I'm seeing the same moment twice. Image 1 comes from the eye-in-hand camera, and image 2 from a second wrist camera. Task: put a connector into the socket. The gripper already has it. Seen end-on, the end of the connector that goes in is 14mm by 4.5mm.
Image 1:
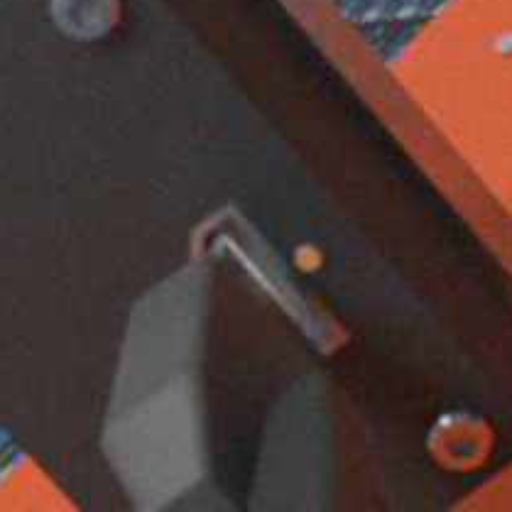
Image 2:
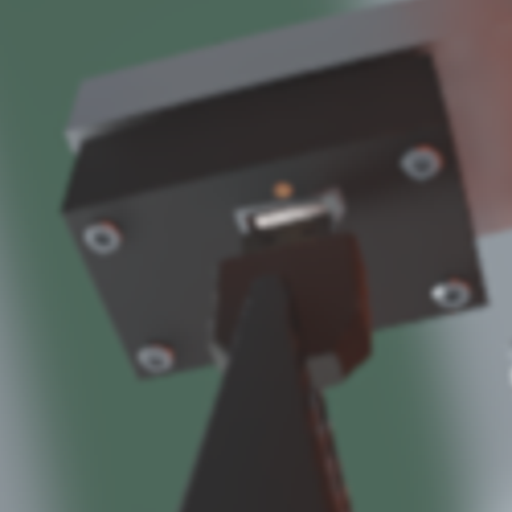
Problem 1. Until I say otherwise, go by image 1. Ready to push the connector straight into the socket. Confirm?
Yes. It's lined up and straight, so slide it straight in.
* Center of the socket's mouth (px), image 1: x=260, y=292
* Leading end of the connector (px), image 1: x=257, y=314
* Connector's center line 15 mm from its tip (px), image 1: x=249, y=412
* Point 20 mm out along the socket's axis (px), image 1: x=250, y=423
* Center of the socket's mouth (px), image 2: x=292, y=217
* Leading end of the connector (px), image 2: x=291, y=232
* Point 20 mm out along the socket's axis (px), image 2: x=293, y=296
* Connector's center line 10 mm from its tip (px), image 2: x=291, y=271
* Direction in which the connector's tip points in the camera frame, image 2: [0.00, -0.59, 0.81]
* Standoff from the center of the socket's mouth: 4.0 mm
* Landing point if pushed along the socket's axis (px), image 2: x=291, y=217
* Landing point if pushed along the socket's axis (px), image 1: x=259, y=291
